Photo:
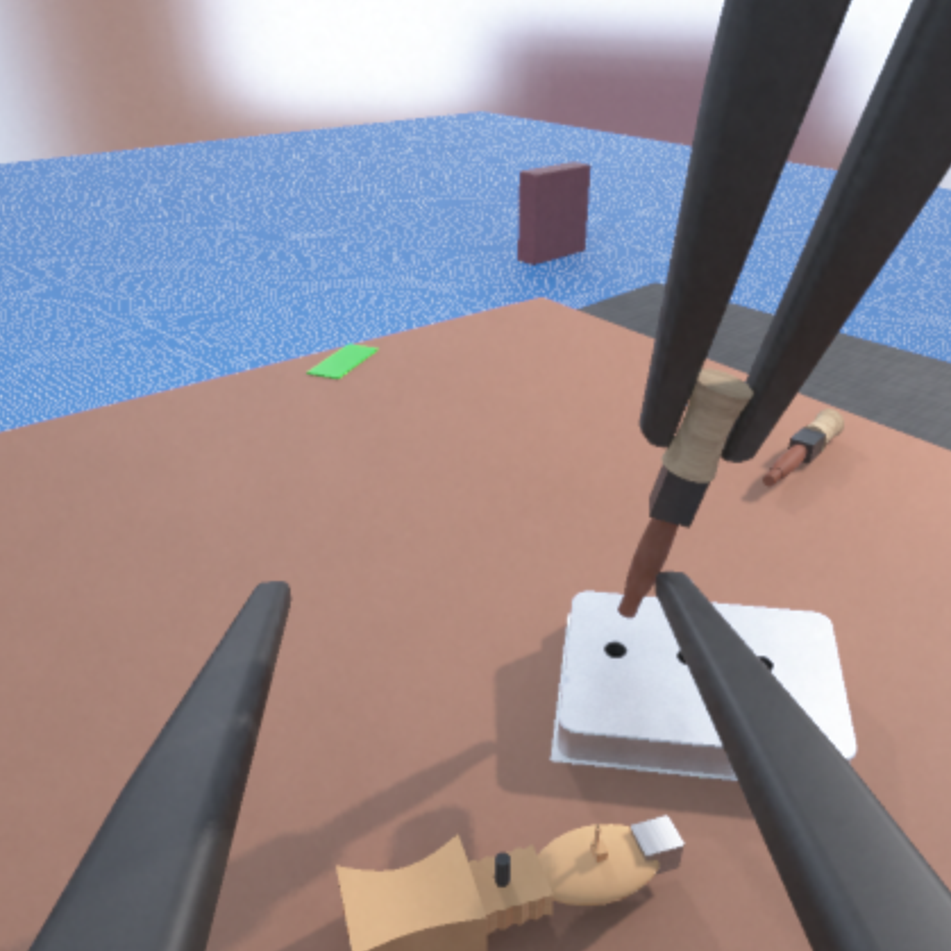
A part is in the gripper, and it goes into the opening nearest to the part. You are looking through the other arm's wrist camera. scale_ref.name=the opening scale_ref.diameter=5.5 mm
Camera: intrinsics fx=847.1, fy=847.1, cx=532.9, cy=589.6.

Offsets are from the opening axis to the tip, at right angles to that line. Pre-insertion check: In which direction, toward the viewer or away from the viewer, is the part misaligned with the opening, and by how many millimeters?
Away from the viewer, 2.4 mm
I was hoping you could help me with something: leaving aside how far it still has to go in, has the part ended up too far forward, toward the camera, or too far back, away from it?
back
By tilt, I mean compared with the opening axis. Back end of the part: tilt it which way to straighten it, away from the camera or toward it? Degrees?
Toward the camera, 7°
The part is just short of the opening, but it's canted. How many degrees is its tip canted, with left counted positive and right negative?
+12°
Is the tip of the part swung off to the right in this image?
No.
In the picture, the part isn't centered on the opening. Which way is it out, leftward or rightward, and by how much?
Rightward, 1.5 mm
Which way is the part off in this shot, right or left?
It's off to the right.
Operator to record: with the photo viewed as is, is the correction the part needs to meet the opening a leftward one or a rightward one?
Leftward
